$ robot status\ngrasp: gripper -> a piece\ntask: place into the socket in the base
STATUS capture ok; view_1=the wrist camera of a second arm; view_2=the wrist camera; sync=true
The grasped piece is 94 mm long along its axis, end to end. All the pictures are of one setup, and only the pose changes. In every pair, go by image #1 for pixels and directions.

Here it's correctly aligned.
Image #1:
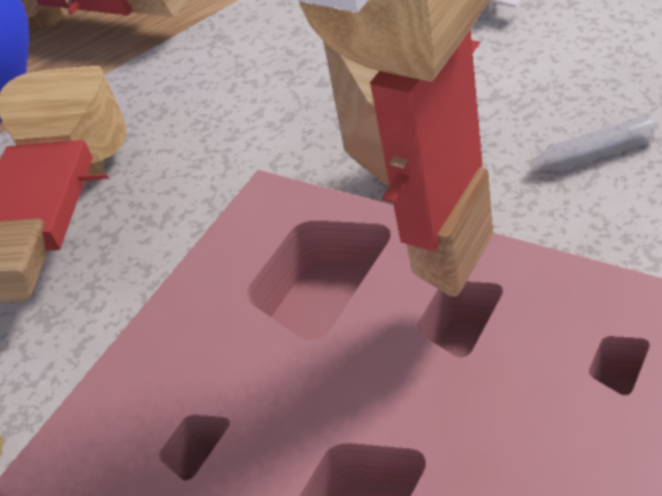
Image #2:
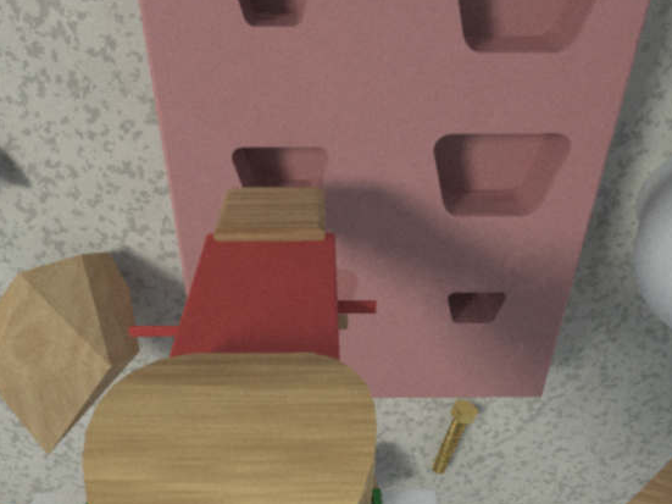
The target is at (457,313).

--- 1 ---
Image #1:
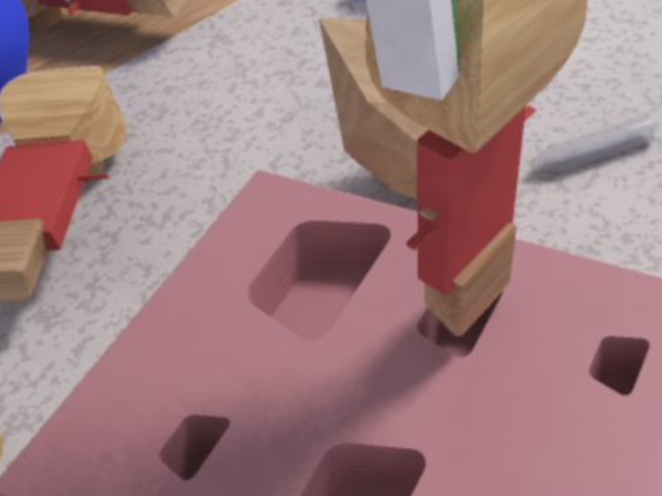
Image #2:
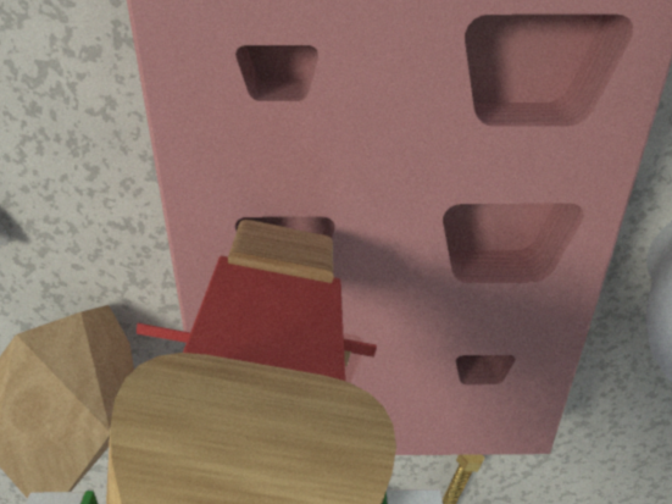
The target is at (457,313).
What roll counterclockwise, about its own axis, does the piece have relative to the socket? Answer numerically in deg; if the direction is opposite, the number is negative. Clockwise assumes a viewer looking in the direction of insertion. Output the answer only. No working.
-12
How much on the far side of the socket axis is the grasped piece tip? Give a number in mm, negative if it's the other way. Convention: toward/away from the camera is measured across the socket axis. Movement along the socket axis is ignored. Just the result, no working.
-0.7
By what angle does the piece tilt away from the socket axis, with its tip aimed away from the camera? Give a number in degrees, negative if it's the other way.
3
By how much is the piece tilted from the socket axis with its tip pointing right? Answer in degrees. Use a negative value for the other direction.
-6
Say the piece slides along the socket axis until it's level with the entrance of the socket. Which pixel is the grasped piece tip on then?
(465,314)

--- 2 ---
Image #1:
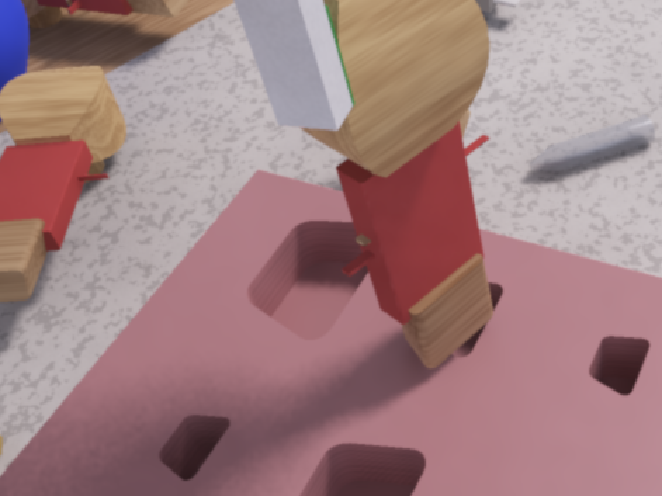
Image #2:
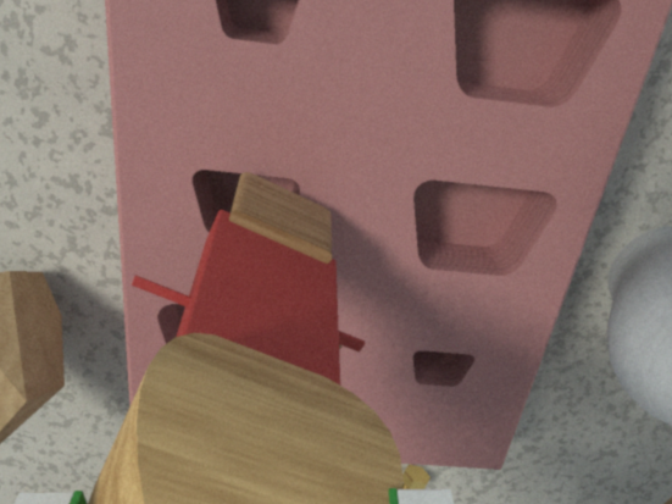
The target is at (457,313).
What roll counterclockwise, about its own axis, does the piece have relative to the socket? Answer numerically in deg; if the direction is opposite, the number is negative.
-20
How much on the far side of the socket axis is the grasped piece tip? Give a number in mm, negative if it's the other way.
-6.3
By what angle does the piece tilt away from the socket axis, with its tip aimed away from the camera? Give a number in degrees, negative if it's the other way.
-3
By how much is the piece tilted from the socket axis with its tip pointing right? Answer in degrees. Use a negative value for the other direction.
3
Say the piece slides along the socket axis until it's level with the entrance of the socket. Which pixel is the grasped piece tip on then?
(445,335)

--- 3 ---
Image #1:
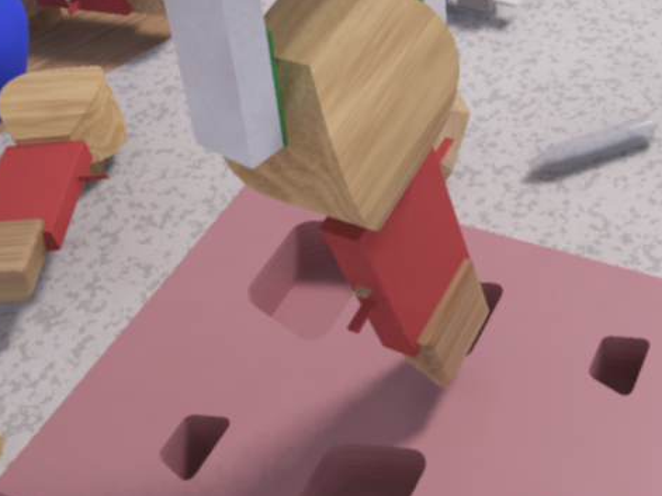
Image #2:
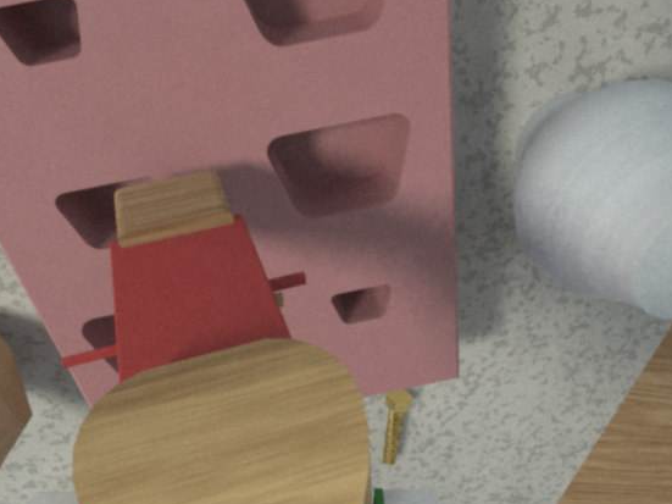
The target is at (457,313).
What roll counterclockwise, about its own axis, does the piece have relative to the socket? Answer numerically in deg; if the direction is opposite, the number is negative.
-4
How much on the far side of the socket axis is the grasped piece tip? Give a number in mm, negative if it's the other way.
-15.7
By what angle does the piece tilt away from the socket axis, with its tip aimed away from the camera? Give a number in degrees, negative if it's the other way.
6
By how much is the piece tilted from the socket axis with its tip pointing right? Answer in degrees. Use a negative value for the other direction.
7
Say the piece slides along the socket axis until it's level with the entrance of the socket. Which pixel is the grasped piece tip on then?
(448,367)

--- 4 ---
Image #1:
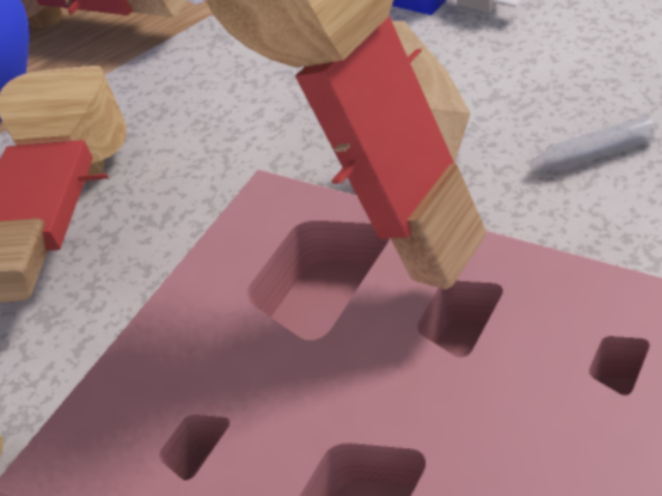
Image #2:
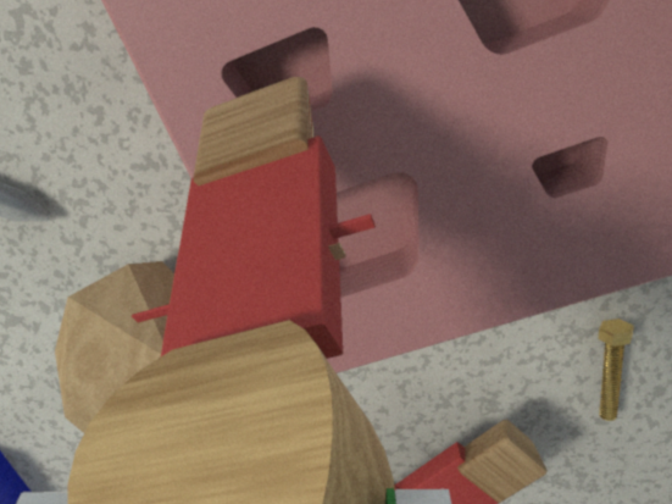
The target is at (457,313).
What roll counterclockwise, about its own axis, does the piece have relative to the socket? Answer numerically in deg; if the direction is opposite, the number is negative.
0
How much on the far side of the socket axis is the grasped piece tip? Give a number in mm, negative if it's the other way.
4.9
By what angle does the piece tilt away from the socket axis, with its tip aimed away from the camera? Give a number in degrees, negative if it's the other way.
-16
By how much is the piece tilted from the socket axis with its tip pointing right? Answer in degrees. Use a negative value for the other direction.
15
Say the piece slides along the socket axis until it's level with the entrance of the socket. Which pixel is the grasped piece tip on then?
(452,298)

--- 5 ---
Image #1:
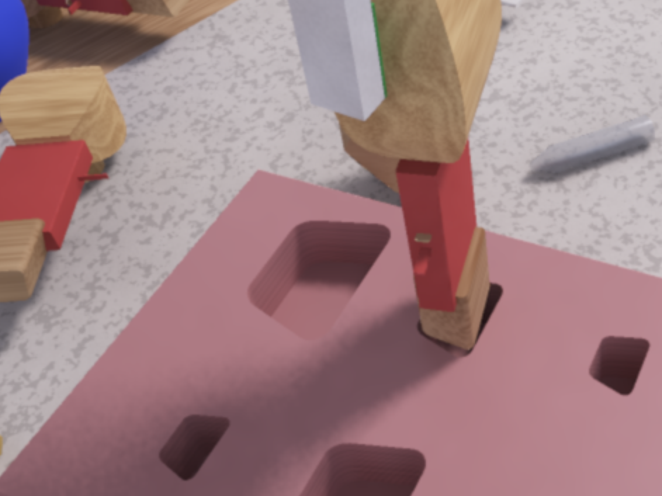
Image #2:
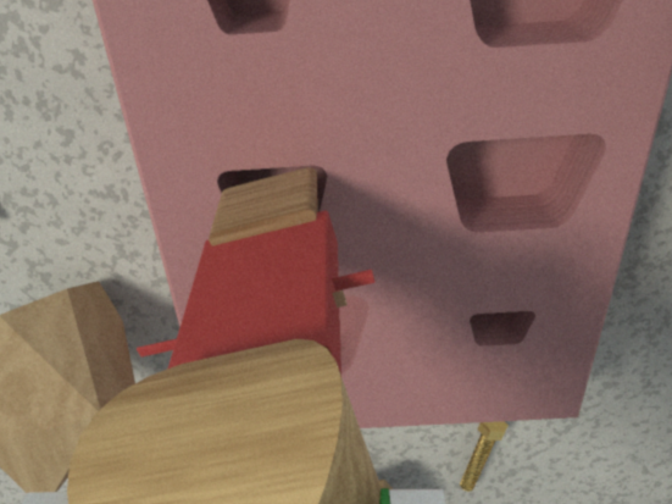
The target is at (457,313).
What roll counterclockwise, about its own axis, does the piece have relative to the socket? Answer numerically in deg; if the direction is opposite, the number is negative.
12
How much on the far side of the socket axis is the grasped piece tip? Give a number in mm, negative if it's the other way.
0.0
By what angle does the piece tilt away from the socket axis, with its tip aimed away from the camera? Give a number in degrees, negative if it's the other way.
0
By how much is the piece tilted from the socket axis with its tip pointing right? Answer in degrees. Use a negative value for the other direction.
0
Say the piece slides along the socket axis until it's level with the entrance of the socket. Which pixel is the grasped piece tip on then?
(455,313)
